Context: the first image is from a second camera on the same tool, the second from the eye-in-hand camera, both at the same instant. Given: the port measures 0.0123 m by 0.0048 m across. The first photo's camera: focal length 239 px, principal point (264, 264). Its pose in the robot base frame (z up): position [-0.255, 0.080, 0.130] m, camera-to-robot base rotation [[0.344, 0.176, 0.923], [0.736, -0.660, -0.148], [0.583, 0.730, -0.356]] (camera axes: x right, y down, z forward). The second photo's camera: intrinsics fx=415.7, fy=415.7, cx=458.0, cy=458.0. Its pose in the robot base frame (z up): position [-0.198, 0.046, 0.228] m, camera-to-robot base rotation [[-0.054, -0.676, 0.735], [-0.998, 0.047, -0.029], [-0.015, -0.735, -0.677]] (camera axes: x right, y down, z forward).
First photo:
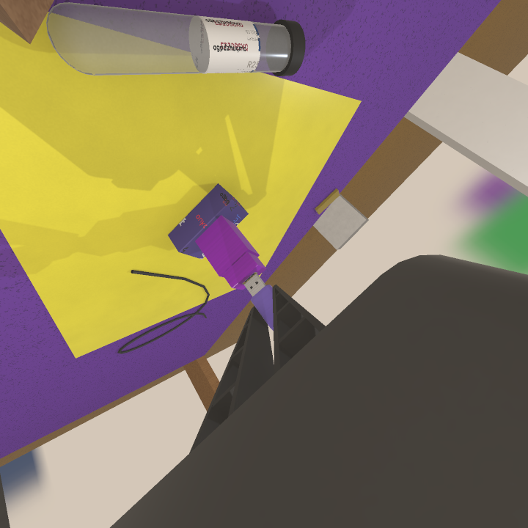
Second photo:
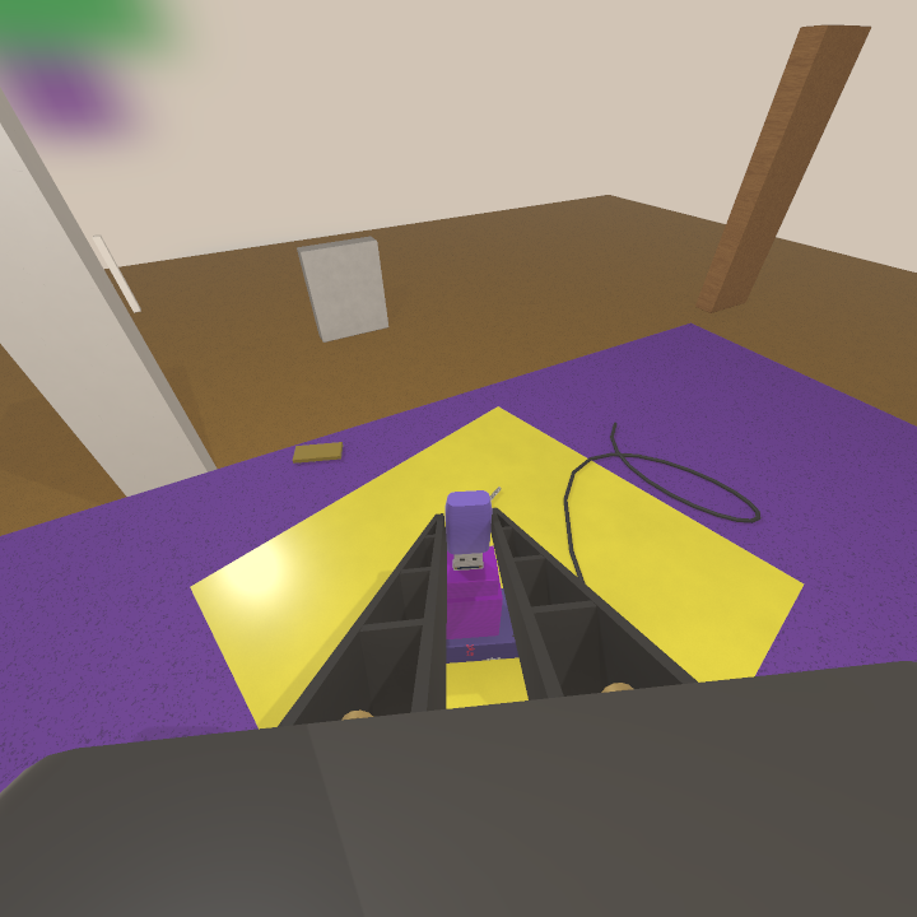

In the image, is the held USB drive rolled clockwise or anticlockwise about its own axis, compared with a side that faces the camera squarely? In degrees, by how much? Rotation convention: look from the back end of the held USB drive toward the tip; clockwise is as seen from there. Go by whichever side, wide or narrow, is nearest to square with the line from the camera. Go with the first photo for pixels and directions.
Can't tell exactly from this view: probably between 10° clockwise and 19° anticlockwise. I'd look again from closer, or from another side.
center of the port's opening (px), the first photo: (250, 278)
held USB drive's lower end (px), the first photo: (250, 279)
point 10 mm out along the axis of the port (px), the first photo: (257, 288)
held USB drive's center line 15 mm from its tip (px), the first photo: (262, 295)
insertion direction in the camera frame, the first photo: [-0.58, -0.73, 0.36]
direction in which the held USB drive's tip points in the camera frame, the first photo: [-0.58, -0.73, 0.36]
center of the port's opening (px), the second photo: (468, 563)
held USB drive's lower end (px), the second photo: (468, 562)
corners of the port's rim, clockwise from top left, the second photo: (453, 560), (481, 558), (482, 567), (454, 569)
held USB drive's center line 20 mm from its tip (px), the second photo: (468, 534)
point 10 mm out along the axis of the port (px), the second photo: (468, 550)
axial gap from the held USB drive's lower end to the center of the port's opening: 1.1 mm
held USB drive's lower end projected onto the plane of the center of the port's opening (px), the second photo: (468, 563)
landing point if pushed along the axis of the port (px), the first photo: (250, 278)
